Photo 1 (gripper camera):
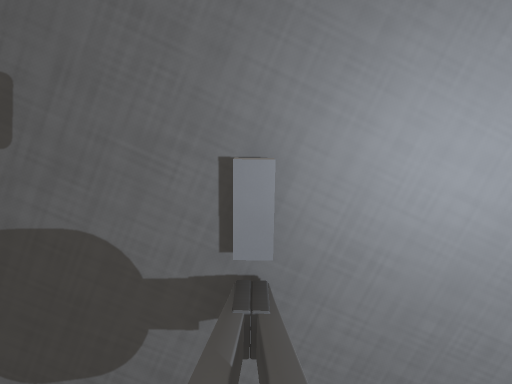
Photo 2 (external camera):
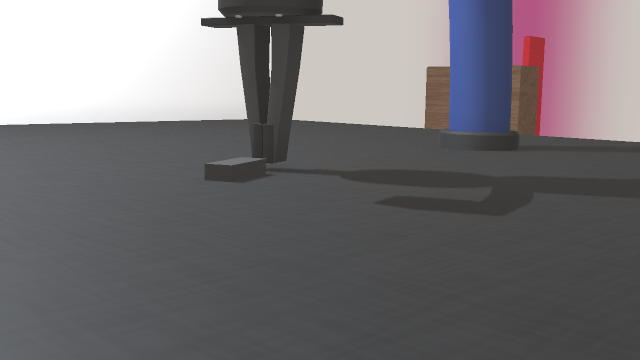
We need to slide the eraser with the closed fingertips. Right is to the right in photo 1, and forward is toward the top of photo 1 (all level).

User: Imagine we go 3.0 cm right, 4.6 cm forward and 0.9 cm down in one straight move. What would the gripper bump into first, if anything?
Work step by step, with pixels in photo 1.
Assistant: Path of the gripper's tip: (251, 300) to (305, 217)
Height above the table: 0.7 cm to -0.2 cm
After 1.8 cm, a finger hits the eraser at (255, 259).
Answer: The eraser
